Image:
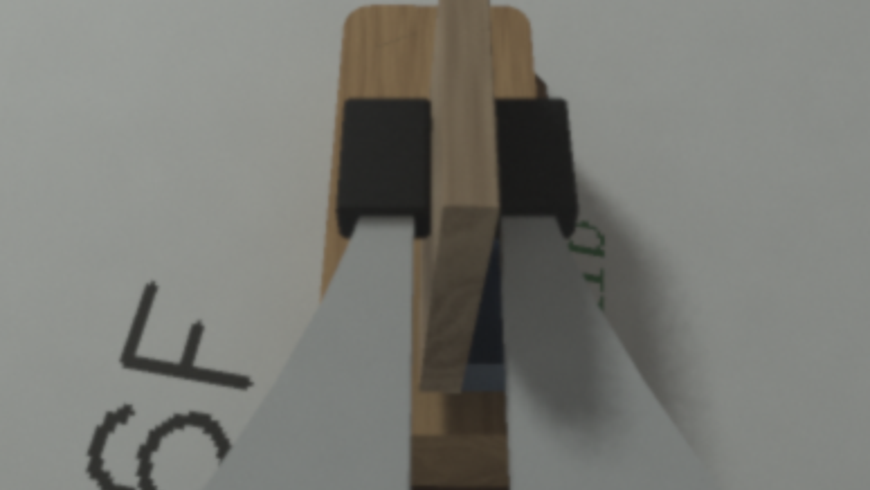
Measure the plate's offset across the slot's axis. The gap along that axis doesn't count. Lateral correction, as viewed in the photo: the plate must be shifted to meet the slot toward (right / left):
Right

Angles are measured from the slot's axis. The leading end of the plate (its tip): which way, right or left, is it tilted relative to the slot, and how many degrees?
Left, 3°

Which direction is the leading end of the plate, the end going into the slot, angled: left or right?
left

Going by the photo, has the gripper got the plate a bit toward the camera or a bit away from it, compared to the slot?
A bit toward the camera, 4.3 mm.

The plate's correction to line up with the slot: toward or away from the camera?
Away

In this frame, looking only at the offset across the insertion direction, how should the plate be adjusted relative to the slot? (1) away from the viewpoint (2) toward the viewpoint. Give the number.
1
